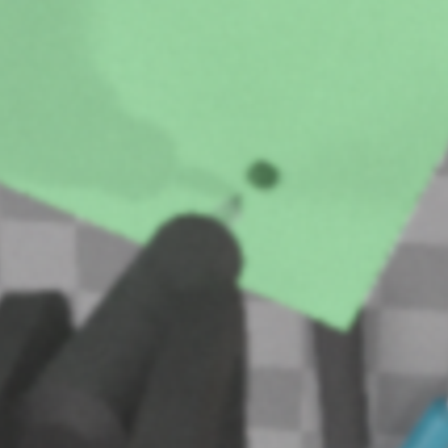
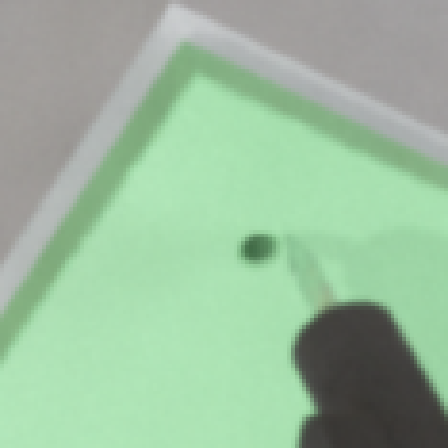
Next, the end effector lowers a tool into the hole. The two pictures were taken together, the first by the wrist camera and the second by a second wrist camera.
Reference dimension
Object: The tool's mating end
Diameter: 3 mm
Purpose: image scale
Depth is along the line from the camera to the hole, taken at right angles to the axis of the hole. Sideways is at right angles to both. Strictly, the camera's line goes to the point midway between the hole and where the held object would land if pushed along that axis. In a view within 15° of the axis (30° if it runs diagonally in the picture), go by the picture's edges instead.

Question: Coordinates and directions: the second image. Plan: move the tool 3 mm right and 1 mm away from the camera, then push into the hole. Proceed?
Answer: No. That move goes the wrong way. Tilt the tool's back end 3.6 degrees left and 5.9 degrees towards the camera, pivoting on its tip. Shift the tool 3 mm left and 1 mm away from the camera. Then guide it straight in.
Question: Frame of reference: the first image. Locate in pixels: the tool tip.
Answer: (240, 194)
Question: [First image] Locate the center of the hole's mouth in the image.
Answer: (262, 178)
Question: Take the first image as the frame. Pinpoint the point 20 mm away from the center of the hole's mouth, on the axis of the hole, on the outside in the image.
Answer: (231, 264)
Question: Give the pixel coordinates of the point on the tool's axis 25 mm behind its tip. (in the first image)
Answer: (171, 292)
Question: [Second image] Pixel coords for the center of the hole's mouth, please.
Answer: (259, 250)
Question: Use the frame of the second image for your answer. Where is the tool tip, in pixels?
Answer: (287, 234)
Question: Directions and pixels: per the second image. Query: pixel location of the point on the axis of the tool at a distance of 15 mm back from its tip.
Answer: (337, 329)
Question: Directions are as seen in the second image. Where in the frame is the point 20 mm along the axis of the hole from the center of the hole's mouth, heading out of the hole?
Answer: (304, 371)
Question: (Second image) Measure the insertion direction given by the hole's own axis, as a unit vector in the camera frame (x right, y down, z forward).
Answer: [-0.03, -0.61, 0.79]
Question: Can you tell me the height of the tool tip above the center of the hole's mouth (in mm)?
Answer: 0
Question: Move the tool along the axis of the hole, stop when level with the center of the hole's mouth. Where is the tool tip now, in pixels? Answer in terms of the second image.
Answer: (287, 233)
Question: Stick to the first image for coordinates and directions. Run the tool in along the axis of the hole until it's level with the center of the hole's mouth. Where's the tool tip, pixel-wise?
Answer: (240, 194)
